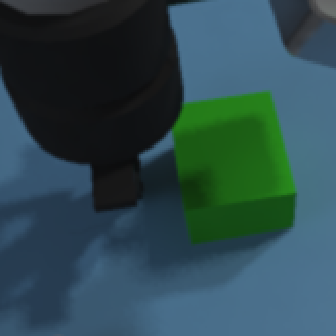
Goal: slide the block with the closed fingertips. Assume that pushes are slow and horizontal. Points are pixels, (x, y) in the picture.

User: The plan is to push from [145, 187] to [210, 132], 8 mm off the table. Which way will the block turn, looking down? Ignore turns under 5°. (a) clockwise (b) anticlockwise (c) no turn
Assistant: a
